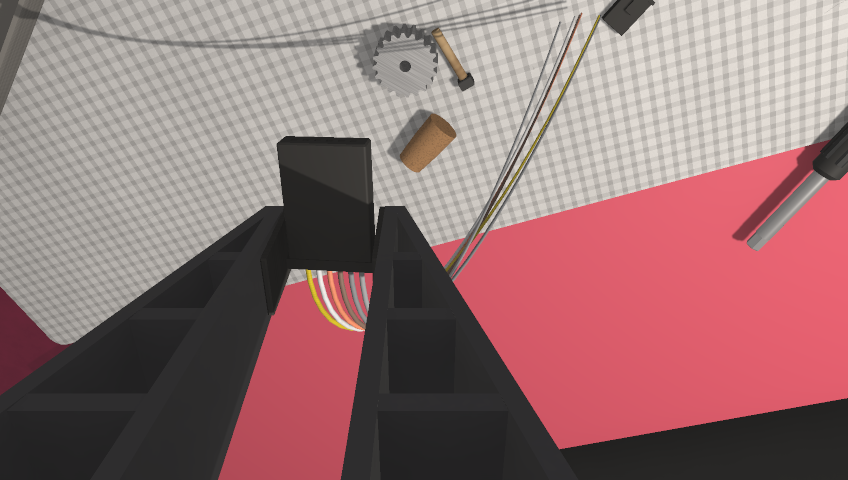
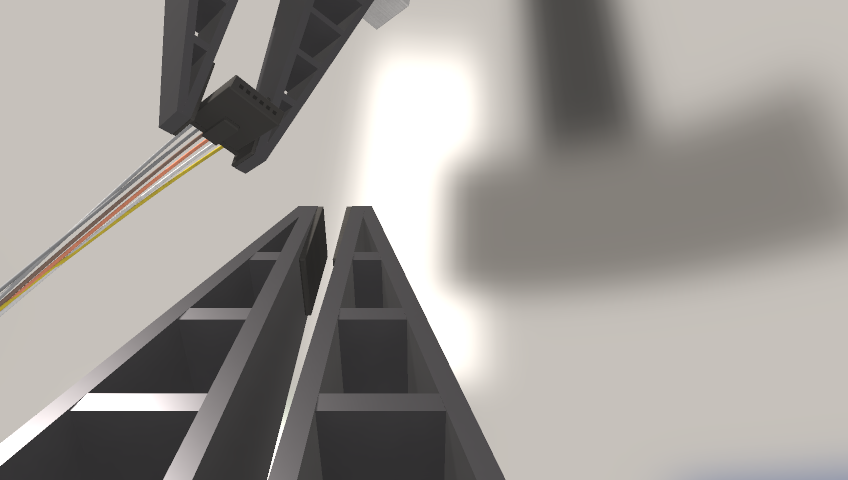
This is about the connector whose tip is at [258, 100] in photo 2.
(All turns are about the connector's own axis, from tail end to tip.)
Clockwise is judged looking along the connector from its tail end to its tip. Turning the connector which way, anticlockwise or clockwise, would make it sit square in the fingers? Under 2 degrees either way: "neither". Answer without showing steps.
Clockwise

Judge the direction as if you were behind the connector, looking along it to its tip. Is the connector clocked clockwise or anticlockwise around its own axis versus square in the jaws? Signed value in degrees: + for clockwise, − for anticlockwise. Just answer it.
-7.2

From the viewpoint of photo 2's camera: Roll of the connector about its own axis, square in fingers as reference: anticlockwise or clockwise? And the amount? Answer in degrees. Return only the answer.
Clockwise, 7.2 degrees

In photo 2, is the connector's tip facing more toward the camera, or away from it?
Toward

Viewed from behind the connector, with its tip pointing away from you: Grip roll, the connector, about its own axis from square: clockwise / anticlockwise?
Anticlockwise
